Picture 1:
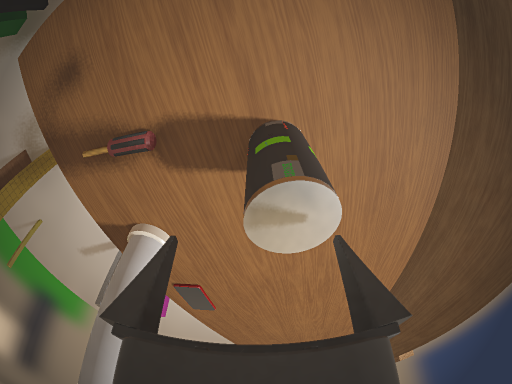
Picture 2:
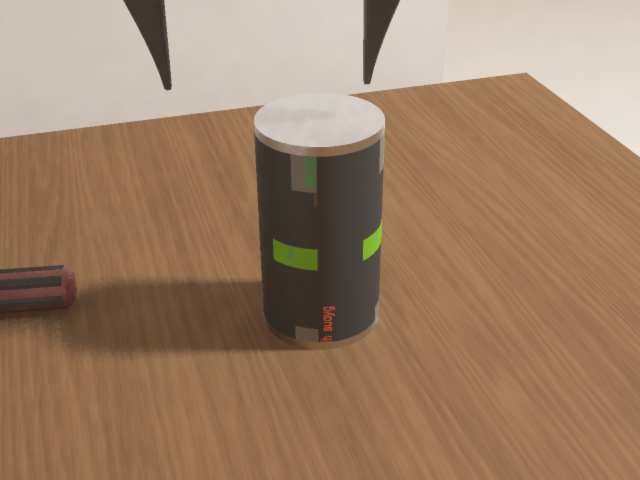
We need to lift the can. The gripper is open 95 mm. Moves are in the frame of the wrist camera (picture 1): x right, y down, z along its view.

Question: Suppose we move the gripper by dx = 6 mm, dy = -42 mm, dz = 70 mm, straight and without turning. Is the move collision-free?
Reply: No

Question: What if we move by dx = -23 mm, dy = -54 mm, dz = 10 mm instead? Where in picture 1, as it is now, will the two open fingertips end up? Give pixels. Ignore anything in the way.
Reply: (151, 154) and (294, 151)

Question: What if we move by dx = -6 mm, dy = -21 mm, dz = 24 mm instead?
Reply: (180, 201) and (313, 201)

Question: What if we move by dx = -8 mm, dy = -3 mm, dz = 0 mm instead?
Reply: (164, 233) and (321, 234)

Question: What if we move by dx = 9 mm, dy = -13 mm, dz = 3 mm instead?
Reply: (191, 216) and (346, 215)
